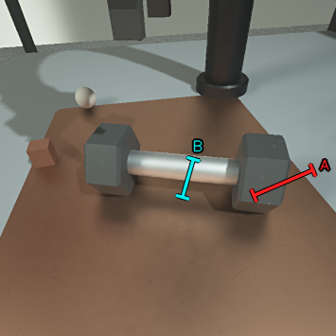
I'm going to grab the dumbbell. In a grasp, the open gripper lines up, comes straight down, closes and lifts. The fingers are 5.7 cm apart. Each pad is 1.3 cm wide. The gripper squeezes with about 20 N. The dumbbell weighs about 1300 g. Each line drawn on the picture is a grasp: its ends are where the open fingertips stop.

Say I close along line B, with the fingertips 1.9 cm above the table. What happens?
It's held firmly, and lifts cleanly.
